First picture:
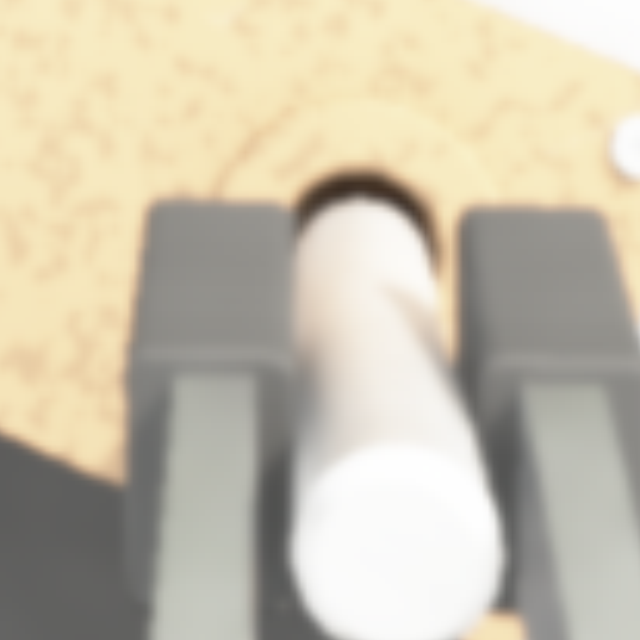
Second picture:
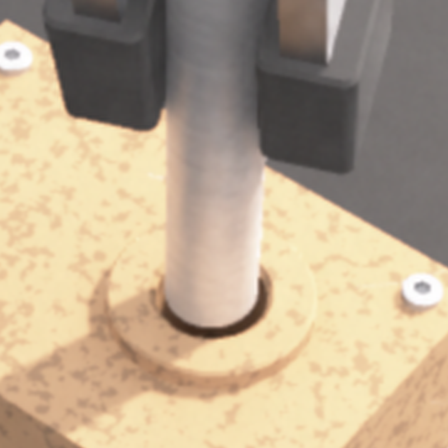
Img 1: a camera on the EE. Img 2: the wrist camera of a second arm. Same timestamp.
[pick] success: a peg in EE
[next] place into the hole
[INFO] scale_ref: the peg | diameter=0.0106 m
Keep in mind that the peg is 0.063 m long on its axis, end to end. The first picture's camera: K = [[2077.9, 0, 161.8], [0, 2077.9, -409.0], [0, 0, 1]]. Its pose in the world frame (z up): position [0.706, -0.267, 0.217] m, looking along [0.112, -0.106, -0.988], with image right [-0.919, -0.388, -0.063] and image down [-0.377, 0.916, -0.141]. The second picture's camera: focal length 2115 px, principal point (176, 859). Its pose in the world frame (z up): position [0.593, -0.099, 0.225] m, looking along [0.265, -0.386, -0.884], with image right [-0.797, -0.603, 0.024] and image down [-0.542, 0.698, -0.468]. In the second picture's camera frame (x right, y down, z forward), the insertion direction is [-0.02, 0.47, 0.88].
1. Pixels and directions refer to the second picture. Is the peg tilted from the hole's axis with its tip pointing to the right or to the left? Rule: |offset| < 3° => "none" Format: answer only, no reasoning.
none
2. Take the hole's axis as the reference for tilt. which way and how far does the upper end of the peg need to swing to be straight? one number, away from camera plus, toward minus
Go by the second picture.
+3.4°
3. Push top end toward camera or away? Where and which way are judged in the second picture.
away
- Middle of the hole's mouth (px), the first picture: (358, 252)
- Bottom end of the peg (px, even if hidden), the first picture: (360, 266)
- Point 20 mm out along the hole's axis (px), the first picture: (366, 300)
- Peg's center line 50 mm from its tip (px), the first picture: (387, 476)
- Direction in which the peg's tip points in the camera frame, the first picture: [0.06, 0.08, 0.99]
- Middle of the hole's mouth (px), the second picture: (211, 291)
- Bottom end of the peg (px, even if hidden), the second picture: (210, 296)
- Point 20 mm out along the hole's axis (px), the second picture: (218, 160)
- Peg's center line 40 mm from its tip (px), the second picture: (219, 27)
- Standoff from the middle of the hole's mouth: 0 mm
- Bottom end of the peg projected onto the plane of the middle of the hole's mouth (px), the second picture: (210, 298)
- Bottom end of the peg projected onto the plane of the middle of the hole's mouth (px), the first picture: (360, 265)
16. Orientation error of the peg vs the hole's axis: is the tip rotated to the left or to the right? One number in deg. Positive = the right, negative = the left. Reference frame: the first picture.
+0.1
